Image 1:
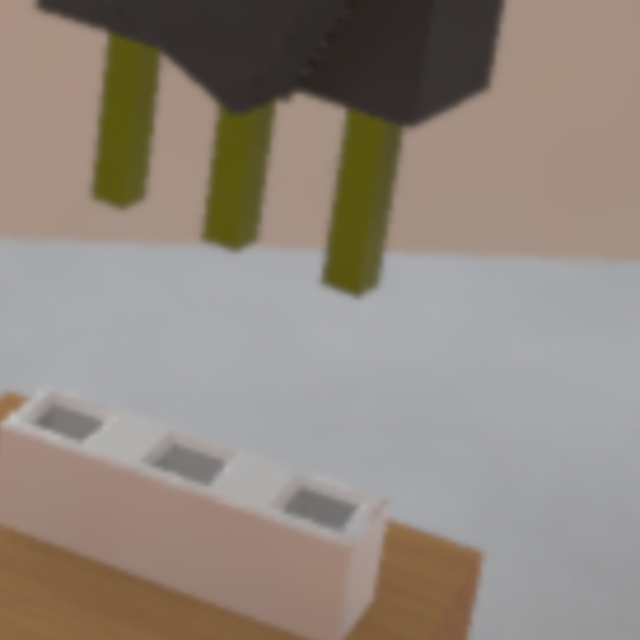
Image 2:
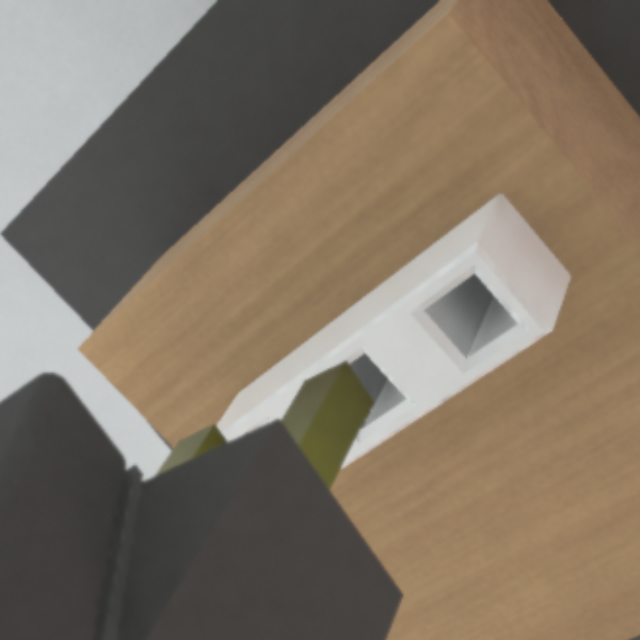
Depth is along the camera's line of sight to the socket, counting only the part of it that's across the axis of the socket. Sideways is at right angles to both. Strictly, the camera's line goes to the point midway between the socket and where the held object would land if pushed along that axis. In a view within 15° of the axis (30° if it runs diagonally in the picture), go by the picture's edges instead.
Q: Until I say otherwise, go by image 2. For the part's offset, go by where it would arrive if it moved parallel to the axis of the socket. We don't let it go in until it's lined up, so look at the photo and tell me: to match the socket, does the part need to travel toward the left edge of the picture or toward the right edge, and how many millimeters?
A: Toward the right edge, 8.0 mm
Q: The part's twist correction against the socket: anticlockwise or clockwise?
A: The twist correction is anticlockwise.
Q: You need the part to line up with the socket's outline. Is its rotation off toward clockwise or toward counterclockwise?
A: It's off toward clockwise.
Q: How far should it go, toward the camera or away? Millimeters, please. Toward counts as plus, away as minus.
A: -0.8 mm
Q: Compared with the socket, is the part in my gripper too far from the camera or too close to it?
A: It's too close to the camera.
